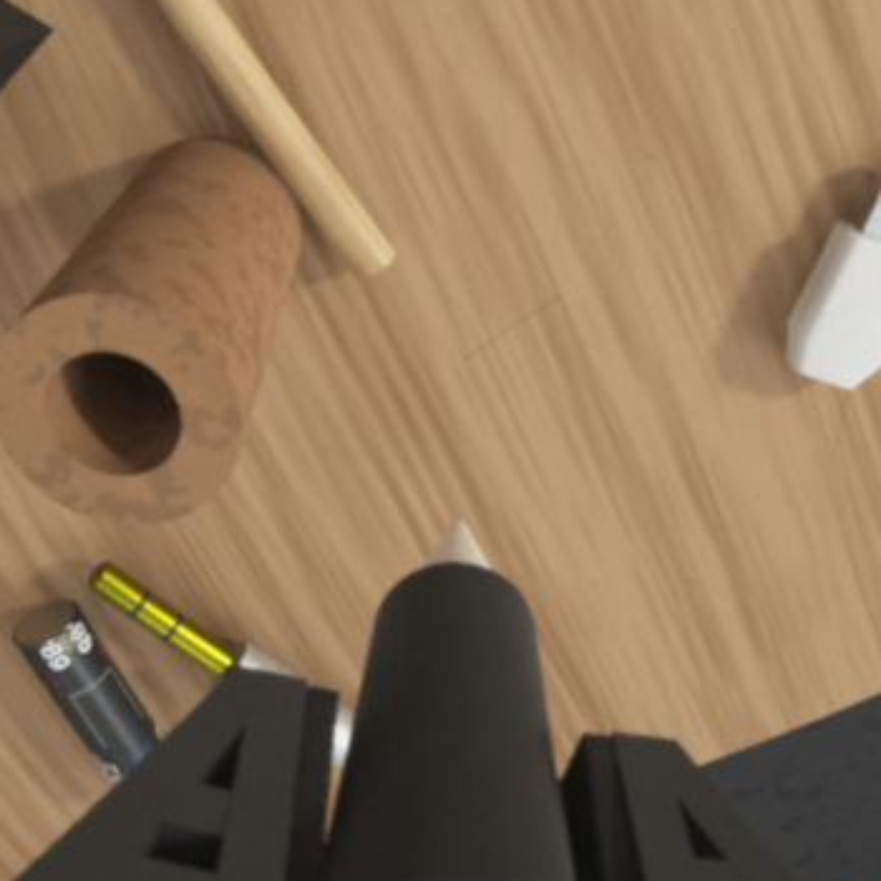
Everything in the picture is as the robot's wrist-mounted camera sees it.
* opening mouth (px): (112, 415)
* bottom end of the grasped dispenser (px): (457, 529)
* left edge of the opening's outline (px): (44, 397)
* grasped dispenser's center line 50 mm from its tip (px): (450, 745)
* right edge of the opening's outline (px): (181, 433)
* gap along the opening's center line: 4.9 mm
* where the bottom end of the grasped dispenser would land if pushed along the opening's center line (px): (456, 504)
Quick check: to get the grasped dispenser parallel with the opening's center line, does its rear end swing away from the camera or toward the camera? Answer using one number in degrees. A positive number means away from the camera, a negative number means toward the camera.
+16
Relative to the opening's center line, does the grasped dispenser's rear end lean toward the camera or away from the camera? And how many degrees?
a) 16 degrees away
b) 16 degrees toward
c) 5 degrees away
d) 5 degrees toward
b
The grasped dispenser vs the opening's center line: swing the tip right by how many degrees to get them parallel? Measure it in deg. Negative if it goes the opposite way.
-6
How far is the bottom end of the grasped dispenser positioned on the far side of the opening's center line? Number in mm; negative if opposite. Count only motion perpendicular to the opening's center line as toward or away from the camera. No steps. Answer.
+1.4
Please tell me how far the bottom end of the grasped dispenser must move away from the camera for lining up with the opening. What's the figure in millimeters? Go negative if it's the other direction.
-1.4
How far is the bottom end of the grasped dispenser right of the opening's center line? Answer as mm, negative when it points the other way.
+38.2
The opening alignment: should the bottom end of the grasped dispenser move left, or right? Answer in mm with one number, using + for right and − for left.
-38.2
